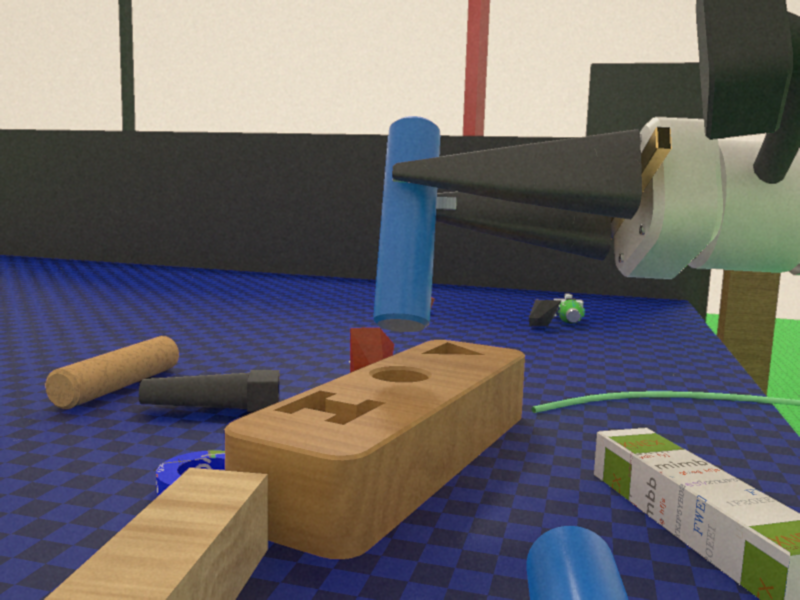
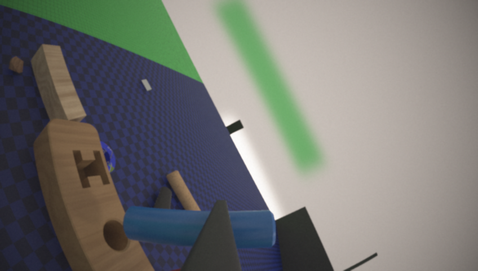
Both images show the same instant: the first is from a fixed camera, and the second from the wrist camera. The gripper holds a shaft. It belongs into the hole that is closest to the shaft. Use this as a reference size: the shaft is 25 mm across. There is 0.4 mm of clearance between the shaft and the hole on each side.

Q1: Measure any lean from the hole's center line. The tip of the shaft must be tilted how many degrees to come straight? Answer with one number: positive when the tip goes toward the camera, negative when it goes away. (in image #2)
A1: -13°
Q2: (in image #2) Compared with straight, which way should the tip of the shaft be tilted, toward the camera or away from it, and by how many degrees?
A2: Away from the camera, 13°
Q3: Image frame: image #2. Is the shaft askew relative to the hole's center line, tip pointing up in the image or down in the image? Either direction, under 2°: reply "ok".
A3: up
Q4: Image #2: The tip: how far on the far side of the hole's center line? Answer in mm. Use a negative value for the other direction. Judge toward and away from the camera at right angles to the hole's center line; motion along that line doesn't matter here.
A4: -2.8
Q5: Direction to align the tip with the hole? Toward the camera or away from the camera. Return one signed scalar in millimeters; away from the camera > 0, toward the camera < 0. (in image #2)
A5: 2.8
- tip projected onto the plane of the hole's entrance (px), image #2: (112, 229)
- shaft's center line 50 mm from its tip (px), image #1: (408, 221)
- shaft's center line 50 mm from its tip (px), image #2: (197, 229)
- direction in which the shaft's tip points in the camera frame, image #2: [-1.00, 0.02, 0.01]
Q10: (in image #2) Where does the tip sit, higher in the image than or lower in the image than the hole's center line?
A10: higher
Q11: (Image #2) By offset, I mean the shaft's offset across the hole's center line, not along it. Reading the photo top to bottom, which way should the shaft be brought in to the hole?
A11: Toward the bottom
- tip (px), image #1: (401, 325)
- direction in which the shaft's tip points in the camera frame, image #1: [-0.06, 0.95, -0.30]
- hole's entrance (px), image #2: (117, 234)
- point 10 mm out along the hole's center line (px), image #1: (401, 352)
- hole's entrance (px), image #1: (400, 373)
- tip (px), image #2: (130, 222)
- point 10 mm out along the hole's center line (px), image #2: (124, 232)
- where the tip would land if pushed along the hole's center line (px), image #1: (399, 377)
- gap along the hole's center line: 23.5 mm
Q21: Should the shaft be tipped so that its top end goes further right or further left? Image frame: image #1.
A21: left
